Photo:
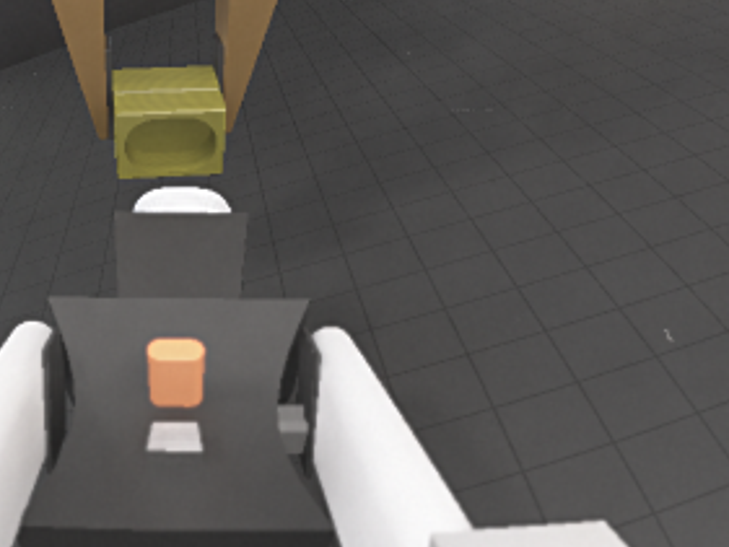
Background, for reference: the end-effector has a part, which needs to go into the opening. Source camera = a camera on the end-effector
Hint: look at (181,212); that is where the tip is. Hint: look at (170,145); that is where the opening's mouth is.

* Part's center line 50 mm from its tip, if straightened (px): (214,391)
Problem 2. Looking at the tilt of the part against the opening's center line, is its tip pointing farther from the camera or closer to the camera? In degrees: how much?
Closer, 1.9°
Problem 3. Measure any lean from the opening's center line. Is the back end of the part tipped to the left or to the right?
left
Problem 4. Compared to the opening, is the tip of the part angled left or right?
Right.
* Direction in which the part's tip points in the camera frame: [0.01, -0.73, 0.68]
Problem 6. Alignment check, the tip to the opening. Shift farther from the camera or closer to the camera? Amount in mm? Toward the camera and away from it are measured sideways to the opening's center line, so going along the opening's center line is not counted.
Closer, 2.5 mm
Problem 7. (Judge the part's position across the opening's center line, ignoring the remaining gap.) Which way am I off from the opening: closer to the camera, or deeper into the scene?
Deeper into the scene.
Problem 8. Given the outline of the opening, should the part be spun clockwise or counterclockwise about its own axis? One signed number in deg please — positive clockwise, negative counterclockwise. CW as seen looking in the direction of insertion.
1.3
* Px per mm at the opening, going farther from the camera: 3.5
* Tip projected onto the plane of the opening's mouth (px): (171,154)
